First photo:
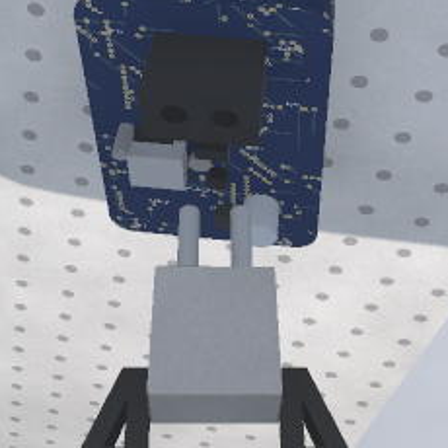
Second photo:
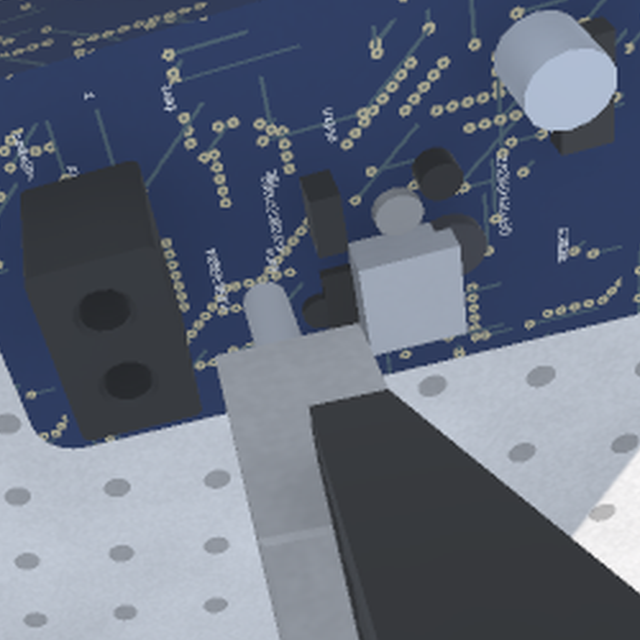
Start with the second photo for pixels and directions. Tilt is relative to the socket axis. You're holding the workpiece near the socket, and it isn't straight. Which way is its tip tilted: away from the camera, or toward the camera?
away
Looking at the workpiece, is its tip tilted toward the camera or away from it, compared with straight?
away
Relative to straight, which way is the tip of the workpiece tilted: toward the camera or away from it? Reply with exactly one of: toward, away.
away
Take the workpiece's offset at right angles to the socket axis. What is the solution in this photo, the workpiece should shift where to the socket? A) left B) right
A
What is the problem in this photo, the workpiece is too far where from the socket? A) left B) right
B
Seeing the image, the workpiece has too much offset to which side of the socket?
The right
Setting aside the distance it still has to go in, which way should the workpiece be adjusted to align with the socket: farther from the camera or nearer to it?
Farther
